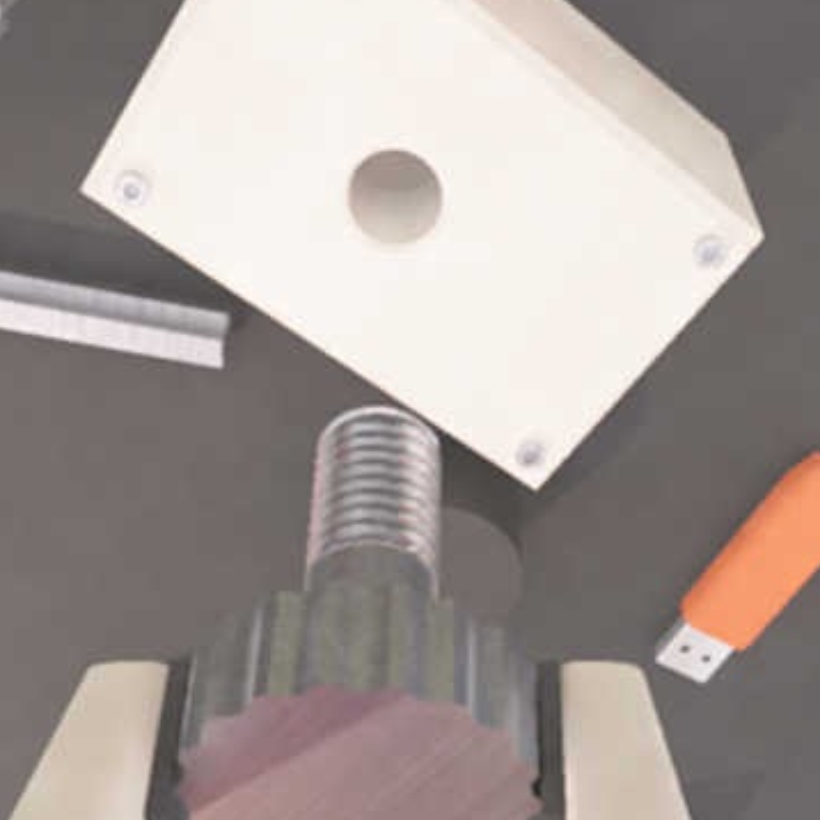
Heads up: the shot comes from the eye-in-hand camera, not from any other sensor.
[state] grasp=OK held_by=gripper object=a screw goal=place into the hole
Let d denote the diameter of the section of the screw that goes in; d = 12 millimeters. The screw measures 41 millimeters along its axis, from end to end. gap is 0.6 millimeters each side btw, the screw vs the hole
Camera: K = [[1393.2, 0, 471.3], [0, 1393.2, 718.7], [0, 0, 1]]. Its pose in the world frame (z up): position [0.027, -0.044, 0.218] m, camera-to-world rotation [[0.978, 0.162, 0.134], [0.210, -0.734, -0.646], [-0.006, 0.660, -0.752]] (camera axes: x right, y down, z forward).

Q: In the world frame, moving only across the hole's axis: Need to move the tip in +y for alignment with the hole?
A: No
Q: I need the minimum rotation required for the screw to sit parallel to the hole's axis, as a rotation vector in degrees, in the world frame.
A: [-11, -3, 0]
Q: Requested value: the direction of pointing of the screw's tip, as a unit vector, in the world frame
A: [-0.05, 0.18, -0.98]
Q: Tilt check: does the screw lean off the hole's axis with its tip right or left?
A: Left
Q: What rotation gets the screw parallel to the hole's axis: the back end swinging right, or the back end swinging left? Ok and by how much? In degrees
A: 1.9° left
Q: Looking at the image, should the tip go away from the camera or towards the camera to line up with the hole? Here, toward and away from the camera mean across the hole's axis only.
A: Away
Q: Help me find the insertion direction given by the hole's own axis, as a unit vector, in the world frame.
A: [0.00, 0.00, -1.00]
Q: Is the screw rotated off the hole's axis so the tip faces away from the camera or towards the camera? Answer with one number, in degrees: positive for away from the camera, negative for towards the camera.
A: -10.7
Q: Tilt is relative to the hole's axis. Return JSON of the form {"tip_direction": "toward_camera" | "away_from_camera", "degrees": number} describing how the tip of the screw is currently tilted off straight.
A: {"tip_direction": "toward_camera", "degrees": 10.7}
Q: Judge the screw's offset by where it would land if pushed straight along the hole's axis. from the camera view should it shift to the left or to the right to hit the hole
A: to the left
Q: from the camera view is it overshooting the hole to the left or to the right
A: to the right
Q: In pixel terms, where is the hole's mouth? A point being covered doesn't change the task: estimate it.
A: (394, 200)
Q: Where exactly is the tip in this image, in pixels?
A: (380, 450)
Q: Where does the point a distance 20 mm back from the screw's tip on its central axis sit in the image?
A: (370, 603)
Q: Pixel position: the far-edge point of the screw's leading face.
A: (374, 493)
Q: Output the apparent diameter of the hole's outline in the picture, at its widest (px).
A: 99
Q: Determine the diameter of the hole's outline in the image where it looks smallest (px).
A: 95
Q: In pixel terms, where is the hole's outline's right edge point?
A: (443, 208)
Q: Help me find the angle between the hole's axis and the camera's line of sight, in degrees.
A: 21.1
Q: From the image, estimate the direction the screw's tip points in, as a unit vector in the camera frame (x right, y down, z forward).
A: [0.00, -0.79, 0.61]
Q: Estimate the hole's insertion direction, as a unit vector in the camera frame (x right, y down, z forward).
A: [0.01, -0.66, 0.75]
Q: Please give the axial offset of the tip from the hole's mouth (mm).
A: 70.1
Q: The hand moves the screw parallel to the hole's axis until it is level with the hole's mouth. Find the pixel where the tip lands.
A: (409, 182)
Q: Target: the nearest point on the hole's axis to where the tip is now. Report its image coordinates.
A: (360, 473)
